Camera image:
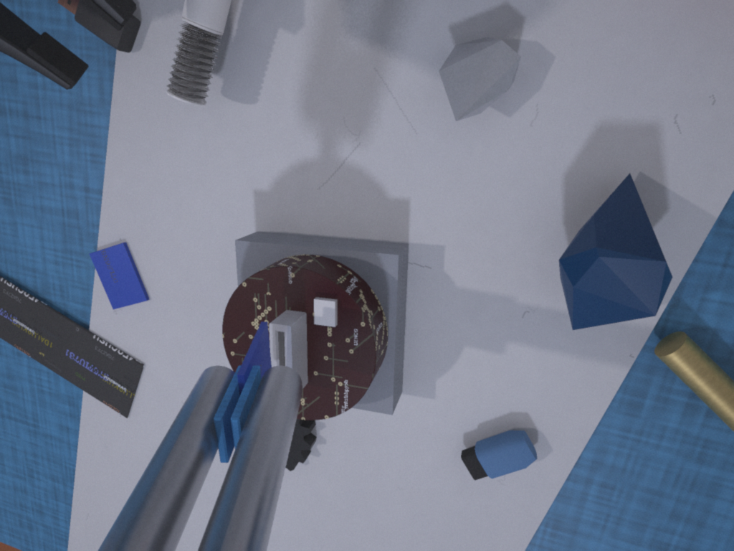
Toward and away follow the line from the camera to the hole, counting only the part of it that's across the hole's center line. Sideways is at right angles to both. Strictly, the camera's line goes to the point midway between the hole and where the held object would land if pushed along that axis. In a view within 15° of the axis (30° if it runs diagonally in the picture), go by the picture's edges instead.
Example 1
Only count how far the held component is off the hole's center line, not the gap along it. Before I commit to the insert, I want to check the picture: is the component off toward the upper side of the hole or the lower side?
It's off toward the upper side in the picture.
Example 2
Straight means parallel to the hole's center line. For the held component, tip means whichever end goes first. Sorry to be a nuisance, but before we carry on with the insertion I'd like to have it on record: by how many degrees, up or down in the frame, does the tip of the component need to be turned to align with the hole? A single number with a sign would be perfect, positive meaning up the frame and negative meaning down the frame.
-15°
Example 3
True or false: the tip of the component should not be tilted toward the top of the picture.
True
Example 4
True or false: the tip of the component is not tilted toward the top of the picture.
False
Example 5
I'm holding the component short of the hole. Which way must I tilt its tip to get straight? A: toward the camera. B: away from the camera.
A
